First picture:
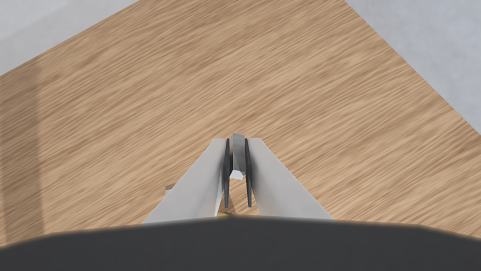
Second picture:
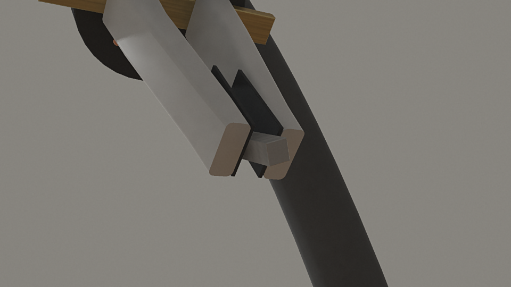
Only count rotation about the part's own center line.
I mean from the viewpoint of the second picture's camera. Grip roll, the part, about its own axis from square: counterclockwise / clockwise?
Counterclockwise
